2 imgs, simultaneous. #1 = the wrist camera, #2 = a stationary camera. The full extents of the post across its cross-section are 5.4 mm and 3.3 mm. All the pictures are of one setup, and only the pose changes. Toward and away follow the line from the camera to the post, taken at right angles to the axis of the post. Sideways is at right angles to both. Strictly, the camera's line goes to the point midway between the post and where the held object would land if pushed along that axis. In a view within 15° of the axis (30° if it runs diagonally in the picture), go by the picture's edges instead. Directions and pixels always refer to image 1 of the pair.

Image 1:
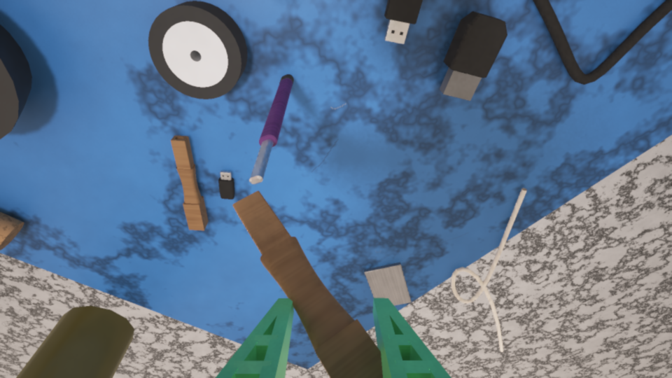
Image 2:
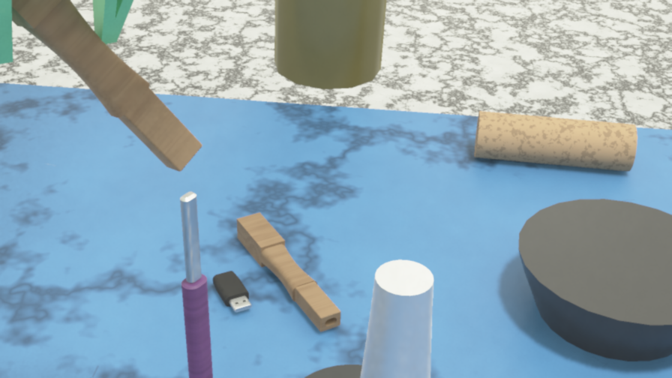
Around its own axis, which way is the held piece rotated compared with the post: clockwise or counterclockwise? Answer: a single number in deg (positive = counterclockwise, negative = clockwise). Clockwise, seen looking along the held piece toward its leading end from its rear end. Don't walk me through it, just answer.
-11
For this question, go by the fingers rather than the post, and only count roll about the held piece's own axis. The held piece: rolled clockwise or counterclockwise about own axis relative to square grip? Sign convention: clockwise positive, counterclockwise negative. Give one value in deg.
-7
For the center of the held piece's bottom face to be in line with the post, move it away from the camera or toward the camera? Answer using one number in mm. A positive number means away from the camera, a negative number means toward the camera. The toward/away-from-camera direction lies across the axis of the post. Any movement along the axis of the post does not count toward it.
-1.6

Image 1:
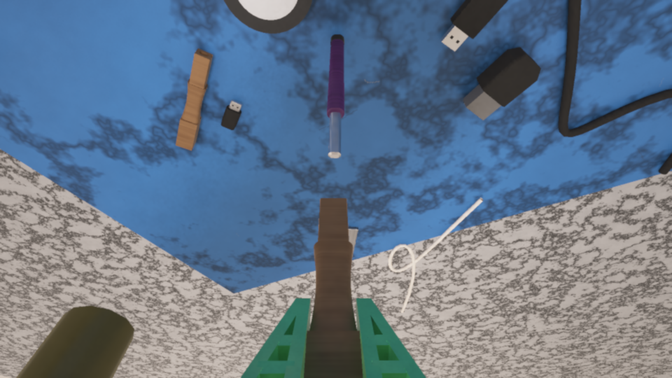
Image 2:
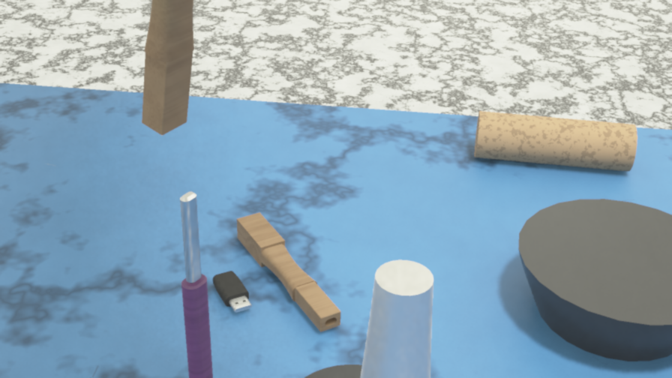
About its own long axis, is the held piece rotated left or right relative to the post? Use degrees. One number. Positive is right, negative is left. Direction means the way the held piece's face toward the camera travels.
0
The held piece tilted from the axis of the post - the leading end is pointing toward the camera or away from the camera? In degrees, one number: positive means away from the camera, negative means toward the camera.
11
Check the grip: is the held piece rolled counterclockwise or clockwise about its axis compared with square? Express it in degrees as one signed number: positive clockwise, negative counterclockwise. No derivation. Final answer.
0
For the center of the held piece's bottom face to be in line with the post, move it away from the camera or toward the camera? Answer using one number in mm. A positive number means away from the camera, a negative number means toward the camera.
-7.3

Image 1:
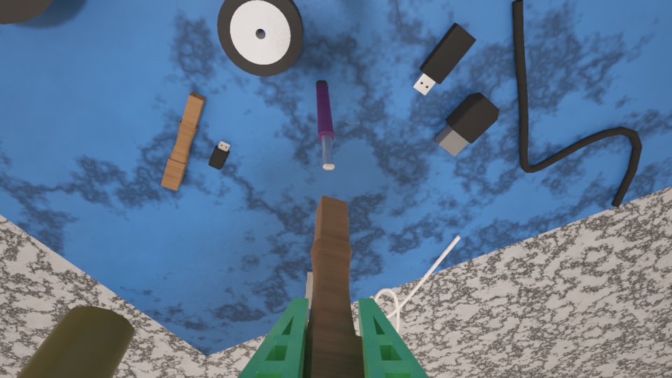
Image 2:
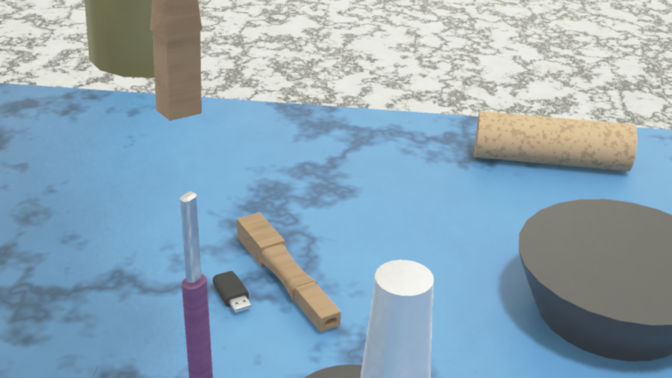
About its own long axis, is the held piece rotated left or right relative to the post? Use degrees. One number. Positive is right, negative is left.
18
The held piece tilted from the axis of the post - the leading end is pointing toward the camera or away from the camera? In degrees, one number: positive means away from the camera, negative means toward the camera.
0
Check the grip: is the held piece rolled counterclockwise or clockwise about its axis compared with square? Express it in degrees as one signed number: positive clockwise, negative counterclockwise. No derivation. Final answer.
20
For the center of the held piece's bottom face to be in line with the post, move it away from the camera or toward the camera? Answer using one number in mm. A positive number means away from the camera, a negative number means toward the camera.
-1.3
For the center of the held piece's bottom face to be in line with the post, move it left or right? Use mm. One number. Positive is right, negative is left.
0.2

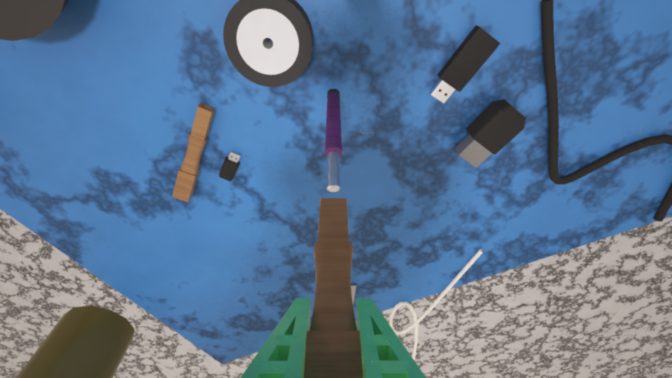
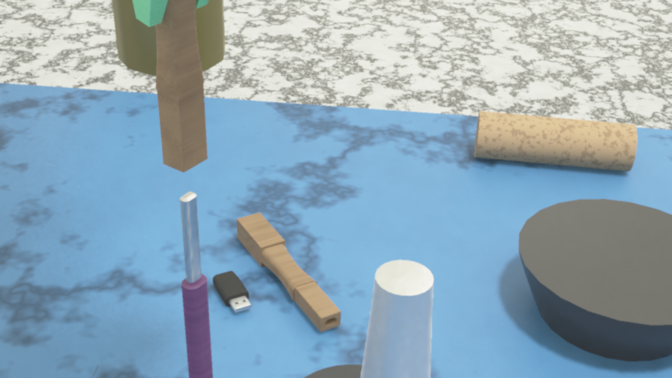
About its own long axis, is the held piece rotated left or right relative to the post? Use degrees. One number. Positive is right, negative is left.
0
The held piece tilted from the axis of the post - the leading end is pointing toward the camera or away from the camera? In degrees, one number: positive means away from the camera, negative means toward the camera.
0
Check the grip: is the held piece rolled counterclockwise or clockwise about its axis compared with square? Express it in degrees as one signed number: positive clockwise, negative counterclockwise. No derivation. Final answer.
0
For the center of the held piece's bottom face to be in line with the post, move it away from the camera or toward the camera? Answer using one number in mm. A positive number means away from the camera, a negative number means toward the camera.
0.0
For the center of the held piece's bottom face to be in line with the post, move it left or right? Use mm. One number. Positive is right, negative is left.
0.0

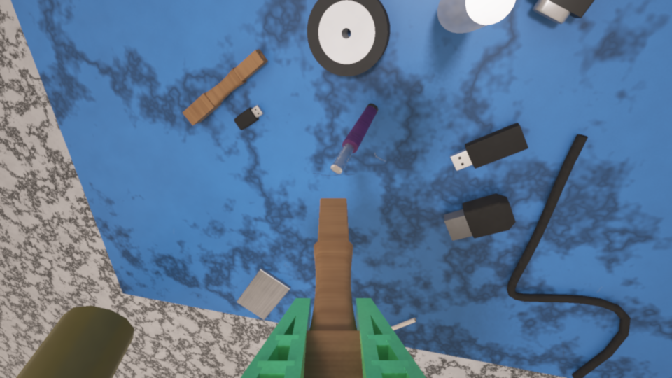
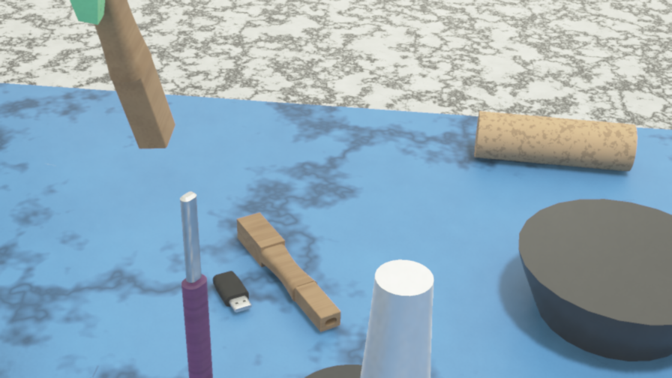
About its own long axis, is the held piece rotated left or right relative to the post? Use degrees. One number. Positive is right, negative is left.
-27
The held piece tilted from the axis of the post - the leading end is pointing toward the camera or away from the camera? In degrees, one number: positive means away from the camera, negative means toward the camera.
-2
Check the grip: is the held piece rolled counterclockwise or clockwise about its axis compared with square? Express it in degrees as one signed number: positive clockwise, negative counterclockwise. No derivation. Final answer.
0
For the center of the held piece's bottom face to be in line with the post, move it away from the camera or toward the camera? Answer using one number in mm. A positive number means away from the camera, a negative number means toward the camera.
-4.1
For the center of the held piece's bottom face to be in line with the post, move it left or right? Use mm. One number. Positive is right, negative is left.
-6.1
